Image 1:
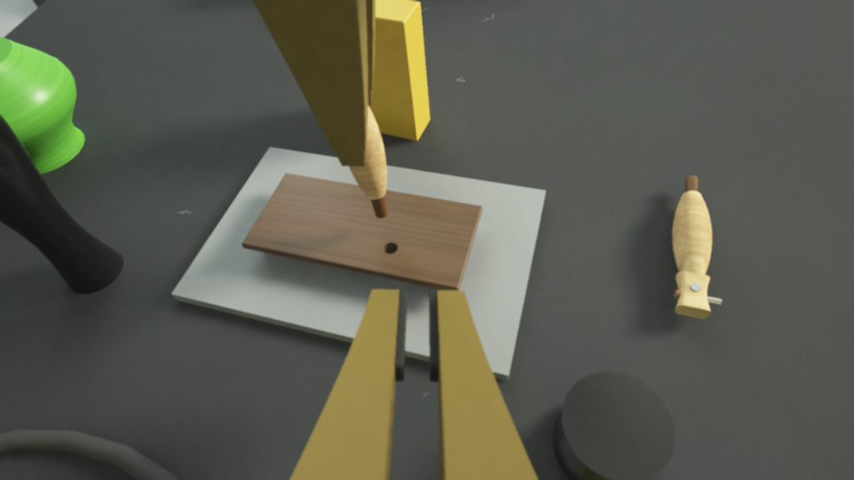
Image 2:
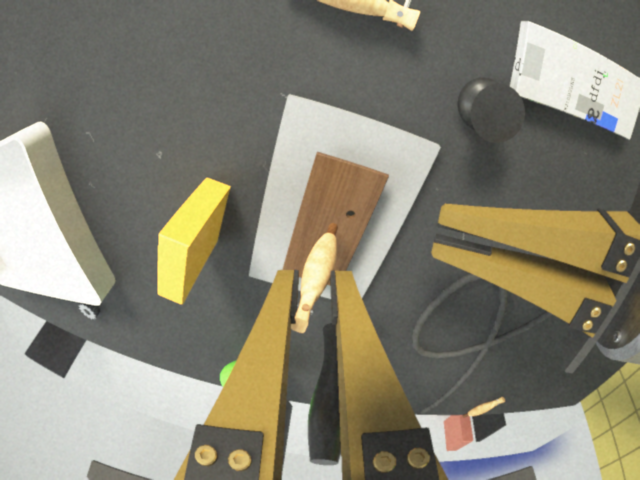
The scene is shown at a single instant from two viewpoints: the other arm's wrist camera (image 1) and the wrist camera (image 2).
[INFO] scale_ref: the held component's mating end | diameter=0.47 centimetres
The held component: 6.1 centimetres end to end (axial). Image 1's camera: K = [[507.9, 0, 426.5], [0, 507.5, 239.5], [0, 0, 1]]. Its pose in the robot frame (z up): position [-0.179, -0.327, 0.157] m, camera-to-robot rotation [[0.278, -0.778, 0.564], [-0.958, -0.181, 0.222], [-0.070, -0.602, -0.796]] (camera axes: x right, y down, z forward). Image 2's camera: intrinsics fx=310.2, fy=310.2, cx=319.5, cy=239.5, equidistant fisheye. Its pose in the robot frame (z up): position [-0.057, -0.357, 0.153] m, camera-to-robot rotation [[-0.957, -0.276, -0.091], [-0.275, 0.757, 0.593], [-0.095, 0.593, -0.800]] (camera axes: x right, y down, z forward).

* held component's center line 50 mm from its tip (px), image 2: [306, 303]
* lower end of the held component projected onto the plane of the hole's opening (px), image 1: [385, 229]
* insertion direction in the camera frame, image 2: [0.09, -0.59, 0.80]
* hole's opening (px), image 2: [350, 214]
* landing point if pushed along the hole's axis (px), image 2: [334, 217]
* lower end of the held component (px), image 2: [333, 226]
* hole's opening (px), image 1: [390, 248]
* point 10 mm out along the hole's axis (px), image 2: [350, 225]
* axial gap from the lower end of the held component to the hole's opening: 8.7 mm
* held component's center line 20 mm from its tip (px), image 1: [368, 168]
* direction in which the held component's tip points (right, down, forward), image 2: [0.24, -0.64, 0.73]
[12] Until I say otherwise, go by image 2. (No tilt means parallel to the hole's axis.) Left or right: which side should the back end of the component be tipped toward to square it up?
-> Right
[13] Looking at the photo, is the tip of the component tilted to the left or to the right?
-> To the right.
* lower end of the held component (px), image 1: [381, 214]
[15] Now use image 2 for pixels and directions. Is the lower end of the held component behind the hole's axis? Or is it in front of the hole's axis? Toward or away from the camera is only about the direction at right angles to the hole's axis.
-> behind
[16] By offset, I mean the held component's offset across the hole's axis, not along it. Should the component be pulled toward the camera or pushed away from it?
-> pulled
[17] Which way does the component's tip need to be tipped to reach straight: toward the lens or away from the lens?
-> Away from the lens, by 4.8°.
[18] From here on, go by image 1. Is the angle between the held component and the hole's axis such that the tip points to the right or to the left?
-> right
